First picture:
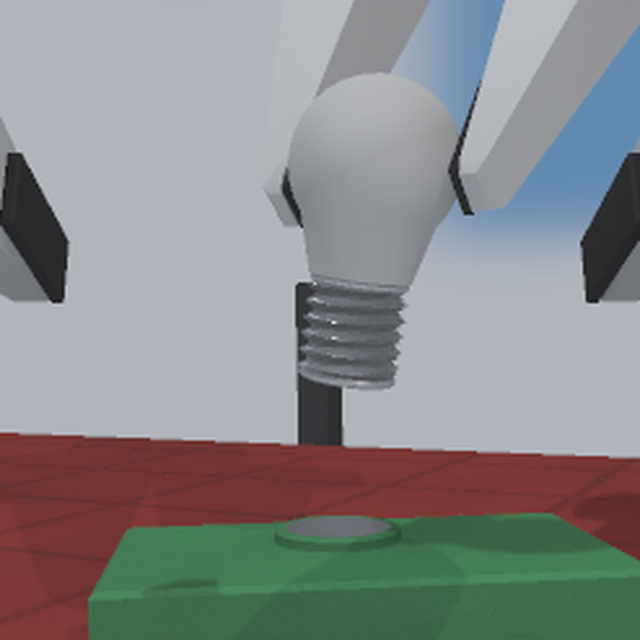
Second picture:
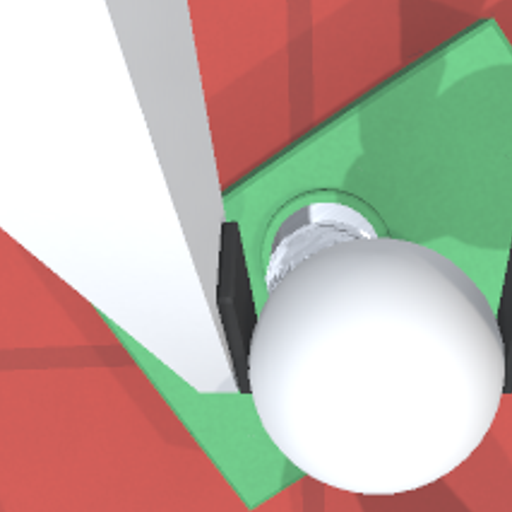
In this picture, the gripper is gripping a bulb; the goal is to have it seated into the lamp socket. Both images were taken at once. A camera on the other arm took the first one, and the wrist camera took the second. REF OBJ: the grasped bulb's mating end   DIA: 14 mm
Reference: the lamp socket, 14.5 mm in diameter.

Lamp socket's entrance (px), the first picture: (337, 526)
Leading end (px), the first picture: (346, 378)
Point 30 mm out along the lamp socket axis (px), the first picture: (333, 307)
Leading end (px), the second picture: (326, 278)
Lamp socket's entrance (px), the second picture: (326, 257)
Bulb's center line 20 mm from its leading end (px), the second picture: (358, 334)
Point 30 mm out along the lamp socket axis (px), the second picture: (314, 314)
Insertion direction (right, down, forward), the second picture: [0.00, -0.40, 0.92]
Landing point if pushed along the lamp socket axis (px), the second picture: (332, 244)
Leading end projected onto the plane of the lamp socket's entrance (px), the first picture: (349, 524)
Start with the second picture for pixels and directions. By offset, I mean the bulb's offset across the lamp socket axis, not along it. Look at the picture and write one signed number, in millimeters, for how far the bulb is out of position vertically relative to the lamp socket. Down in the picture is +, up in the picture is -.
-1.7 mm
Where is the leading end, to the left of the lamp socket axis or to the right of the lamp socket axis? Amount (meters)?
0.0009 m right
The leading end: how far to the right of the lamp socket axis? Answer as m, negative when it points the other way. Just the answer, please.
0.0009
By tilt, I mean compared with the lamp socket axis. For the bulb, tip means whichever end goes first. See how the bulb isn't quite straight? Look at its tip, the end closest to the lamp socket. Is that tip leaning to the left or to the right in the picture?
Left
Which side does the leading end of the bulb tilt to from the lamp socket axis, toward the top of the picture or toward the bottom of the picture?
Up
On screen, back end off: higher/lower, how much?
Lower, 3°
